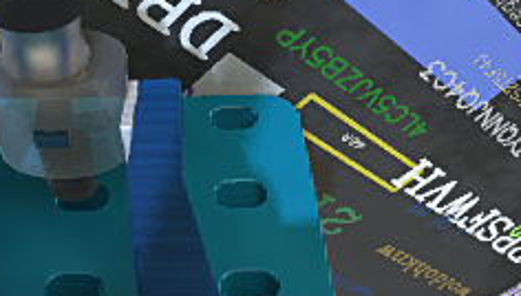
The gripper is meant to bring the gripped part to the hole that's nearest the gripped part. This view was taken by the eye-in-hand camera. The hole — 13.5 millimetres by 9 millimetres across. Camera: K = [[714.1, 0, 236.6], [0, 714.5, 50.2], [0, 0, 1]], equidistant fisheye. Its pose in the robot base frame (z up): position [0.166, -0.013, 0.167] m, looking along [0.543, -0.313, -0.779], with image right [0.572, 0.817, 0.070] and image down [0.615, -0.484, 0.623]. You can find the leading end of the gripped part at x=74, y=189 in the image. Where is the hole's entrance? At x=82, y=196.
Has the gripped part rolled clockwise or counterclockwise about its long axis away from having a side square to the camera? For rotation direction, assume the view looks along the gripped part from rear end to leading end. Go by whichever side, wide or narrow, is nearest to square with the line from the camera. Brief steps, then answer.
Across its leading end, its midline runs from x=54, y=189 to x=94, y=189
Square to the camera, that would run from x=54, y=194 to x=93, y=185
So it's rolled about 14° clockwise
Answer: clockwise
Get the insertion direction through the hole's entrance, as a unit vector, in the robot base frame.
[0.80, -0.60, 0.00]
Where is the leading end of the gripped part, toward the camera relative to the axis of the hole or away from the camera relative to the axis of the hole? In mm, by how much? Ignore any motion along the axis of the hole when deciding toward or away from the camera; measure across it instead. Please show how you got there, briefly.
Leading end at x=74, y=189, hole at x=82, y=196
Gap along the axis ≈ 3.6 mm
Pushed straight in, it lands at x=75, y=198
Its miss has a component of 1.2 px toward the camera
Scale that way ≈ 2.91 px/mm
Offset = 1.2 / 2.91 = 0.4 mm
Answer: toward, 0.4 mm
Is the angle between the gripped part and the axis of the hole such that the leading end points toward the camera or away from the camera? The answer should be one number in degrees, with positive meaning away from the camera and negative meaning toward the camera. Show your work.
If it were straight, the gripped part would be seen about 41° from end-on
It's seen about 35° from end-on
Its rear end leans 41 - 35 = 6° toward the camera, so its leading end points away from the camera
Answer: 6
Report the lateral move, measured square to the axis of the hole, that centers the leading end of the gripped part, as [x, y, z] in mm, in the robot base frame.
[0.9, 1.2, -0.8]
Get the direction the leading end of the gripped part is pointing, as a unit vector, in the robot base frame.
[0.79, -0.60, -0.12]
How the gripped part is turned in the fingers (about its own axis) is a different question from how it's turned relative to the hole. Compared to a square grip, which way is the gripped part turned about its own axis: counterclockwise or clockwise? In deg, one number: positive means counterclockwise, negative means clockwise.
5
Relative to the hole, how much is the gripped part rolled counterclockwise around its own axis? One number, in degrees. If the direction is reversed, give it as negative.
1
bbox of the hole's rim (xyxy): [56, 183, 107, 209]
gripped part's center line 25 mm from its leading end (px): x=60, y=129
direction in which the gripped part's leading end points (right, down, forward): [-0.05, 0.71, 0.71]
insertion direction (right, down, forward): [-0.03, 0.78, 0.62]
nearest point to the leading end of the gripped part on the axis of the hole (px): x=80, y=187
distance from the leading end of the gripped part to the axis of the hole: 1.7 mm
